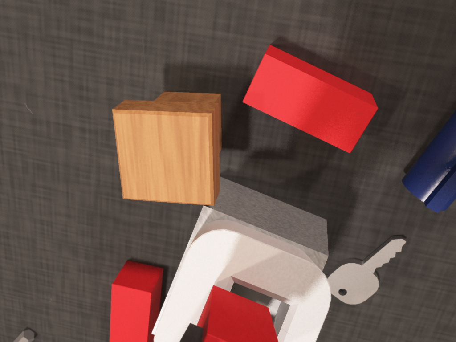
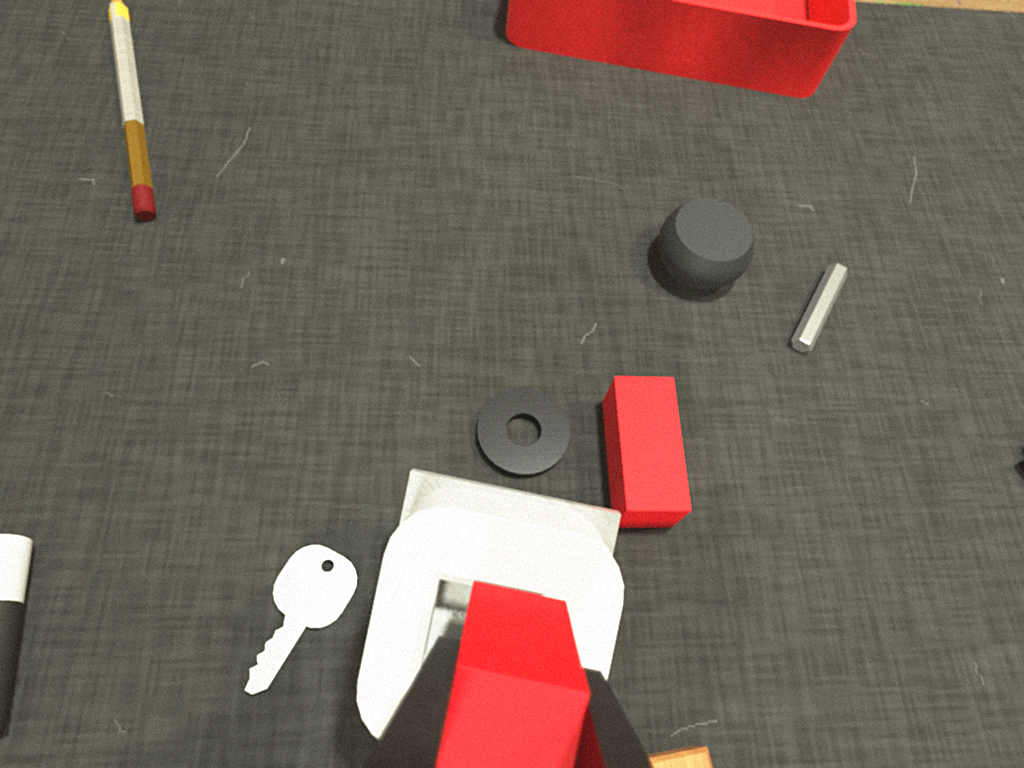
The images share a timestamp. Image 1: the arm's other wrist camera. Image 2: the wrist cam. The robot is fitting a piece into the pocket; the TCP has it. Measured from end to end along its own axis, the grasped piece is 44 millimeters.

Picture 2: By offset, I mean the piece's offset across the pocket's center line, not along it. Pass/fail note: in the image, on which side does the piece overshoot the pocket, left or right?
Right
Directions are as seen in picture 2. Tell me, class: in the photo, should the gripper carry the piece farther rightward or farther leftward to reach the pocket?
It should carry it farther leftward.
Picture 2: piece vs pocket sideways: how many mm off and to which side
7 mm, right
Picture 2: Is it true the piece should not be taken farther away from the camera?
No
